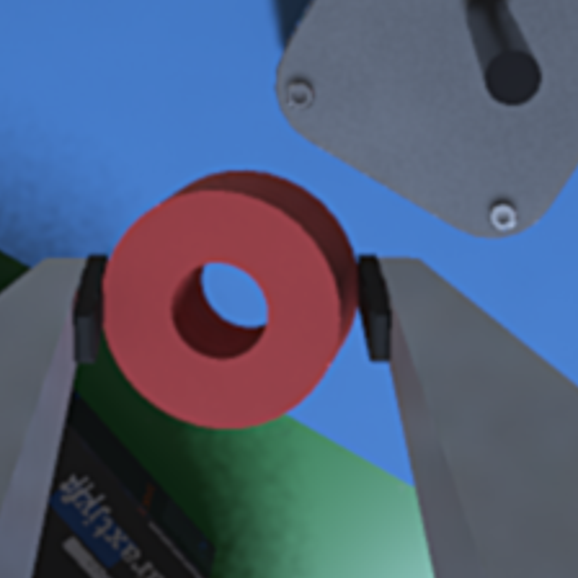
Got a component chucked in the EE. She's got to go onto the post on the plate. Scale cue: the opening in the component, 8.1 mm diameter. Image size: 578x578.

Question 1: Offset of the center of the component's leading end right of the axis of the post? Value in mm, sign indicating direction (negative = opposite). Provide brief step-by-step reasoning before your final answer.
Leading end at (247, 281), post at (513, 78)
Gap along the axis ≈ 45.9 mm
Pushed straight on, it lands at (283, 164)
Its miss has a component of 228.0 px left
Scale that way ≈ 8.77 px/mm
Offset = 228.0 / 8.77 = 26.0 mm
So: -26.0

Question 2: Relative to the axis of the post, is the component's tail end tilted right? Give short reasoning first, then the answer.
Leading end at (247, 281)
10 mm back along its center line: (219, 310)
If it were straight, that would be at (236, 317)
The difference has a component of 16.9 px left
At about 12.17 px/mm, that's 16.9 / 12.17 = 1.4 mm
Its tail end leans asin(1.4 / 10) = 8° that way, so its leading end points right
So: No

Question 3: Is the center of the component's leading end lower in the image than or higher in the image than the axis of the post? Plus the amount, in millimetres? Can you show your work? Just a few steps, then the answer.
Leading end at (247, 281), post at (513, 78)
Gap along the axis ≈ 45.9 mm
Pushed straight on, it lands at (283, 164)
Its miss has a component of 89.1 px down in the image
Scale that way ≈ 8.6 px/mm
Offset = 89.1 / 8.6 = 10.4 mm
So: Lower, 10.4 mm

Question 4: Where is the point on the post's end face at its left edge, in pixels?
(484, 77)

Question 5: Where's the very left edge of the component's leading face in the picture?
(137, 276)

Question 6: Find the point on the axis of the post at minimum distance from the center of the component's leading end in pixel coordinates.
(550, 170)
